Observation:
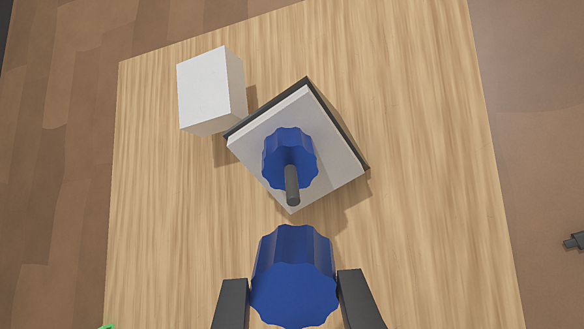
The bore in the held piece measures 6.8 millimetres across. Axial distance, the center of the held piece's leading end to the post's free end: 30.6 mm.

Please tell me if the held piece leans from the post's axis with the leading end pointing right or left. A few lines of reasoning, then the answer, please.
Leading end at [295, 255]
20 mm back along its center line: [293, 295]
If it were straight, that would be at [299, 301]
The difference has a component of 5.4 px left
At about 2.99 px/mm, that's 5.4 / 2.99 = 1.8 mm
Its rear end leans asin(1.8 / 20) = 5° that way, so its leading end points right
So: Right
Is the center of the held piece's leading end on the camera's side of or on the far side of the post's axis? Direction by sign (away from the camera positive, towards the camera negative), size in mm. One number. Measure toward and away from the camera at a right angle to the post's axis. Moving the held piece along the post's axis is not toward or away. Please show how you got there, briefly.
Leading end at [295, 255], post at [293, 202]
Gap along the axis ≈ 30.6 mm
Pushed straight on, it lands at [290, 205]
Its miss has a component of 2.9 px away from the camera
Scale that way ≈ 1.69 px/mm
Offset = 2.9 / 1.69 = 1.7 mm
So: 1.7
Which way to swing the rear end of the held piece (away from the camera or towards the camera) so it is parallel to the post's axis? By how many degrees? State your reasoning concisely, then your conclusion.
If it were straight, the held piece would be seen about 48° from end-on
It's seen about 39° from end-on
Its rear end leans 48 - 39 = 9° towards the camera, so its leading end points away from the camera
So: Away, 9 degrees
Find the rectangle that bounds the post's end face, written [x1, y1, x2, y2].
[287, 197, 299, 206]
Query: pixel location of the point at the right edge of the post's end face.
[299, 201]
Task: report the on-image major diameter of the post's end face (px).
11 px
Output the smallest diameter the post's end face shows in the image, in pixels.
9 px
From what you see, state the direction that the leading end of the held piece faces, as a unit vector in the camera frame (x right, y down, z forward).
[0.04, -0.40, 0.91]
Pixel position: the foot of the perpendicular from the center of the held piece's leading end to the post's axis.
[298, 252]
